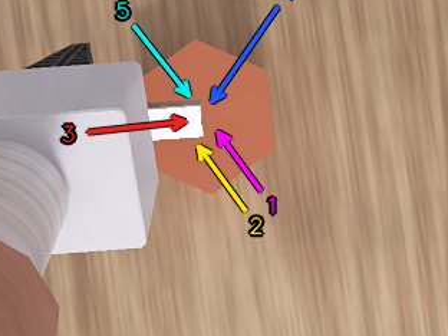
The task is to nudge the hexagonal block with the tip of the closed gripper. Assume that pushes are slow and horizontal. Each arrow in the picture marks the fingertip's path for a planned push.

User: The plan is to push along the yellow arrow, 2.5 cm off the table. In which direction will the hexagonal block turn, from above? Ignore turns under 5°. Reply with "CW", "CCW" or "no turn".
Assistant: CW
